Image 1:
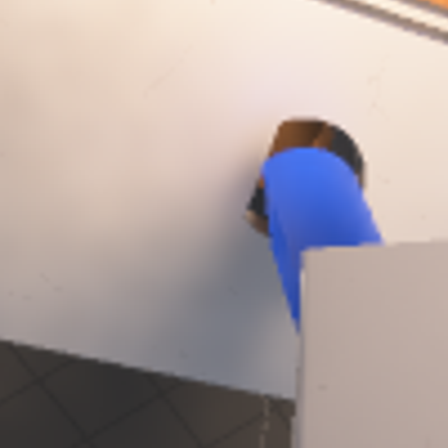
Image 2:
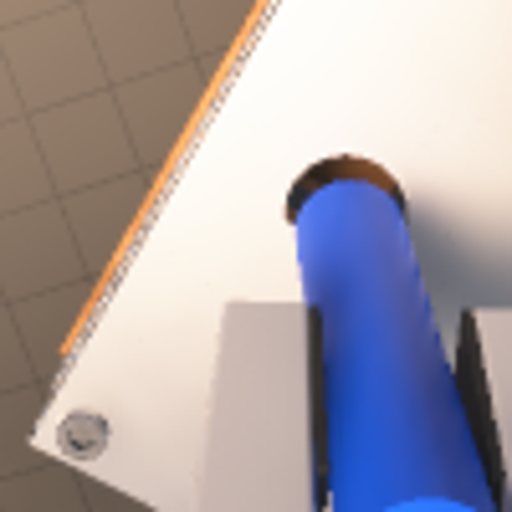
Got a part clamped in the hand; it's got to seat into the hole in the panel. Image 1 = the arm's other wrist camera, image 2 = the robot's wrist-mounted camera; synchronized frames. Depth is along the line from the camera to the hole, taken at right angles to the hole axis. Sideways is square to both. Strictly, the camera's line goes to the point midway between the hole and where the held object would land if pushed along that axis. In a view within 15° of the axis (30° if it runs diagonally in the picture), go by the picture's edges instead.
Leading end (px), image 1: (300, 202)
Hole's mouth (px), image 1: (300, 181)
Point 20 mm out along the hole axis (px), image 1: (343, 263)
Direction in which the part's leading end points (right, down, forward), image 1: [-0.21, -0.56, 0.80]
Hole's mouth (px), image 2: (345, 212)
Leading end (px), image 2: (349, 231)
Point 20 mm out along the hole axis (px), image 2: (345, 276)
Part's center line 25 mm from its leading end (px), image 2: (371, 329)
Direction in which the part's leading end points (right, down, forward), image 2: [-0.03, -0.31, 0.95]
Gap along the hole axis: 4 mm
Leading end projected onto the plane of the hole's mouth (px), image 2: (349, 219)
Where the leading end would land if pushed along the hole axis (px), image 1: (293, 187)

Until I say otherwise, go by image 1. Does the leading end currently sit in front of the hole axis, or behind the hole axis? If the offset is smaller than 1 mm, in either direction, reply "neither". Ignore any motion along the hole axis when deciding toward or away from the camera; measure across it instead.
neither

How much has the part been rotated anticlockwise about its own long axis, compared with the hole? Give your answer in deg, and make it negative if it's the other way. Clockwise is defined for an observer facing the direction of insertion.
+27.0

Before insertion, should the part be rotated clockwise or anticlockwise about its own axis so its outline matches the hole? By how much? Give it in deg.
27.0° clockwise
